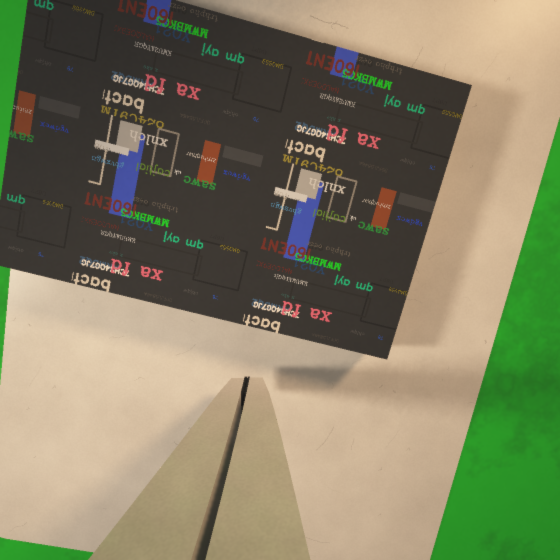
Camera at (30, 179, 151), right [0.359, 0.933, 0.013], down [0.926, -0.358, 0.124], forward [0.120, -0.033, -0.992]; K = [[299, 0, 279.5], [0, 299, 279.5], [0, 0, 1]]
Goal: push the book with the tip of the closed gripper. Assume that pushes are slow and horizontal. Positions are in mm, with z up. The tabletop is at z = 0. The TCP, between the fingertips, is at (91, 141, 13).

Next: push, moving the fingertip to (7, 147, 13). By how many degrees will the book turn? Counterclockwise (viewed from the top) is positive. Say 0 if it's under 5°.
-9

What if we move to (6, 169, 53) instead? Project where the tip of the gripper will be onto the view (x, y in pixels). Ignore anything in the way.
(217, 184)

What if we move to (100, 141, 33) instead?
(251, 432)

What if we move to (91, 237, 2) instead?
(424, 313)
